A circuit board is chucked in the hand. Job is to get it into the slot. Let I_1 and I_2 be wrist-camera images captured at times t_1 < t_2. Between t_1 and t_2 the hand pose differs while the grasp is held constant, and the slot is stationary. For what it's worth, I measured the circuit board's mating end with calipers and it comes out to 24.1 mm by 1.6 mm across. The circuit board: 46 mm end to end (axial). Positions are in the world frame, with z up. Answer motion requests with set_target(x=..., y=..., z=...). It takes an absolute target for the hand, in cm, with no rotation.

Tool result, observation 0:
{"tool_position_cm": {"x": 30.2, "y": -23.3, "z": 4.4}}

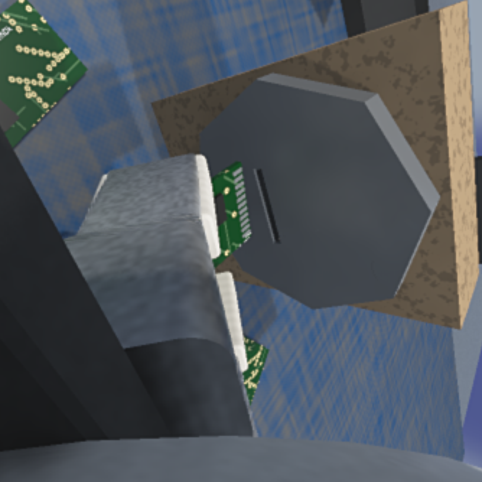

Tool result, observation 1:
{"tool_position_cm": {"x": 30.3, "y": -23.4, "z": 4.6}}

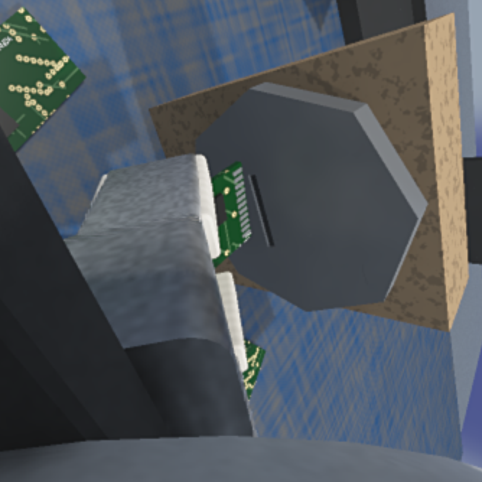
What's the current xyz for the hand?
{"x": 30.3, "y": -23.4, "z": 4.6}

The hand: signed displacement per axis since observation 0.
{"x": 0.1, "y": -0.1, "z": 0.2}
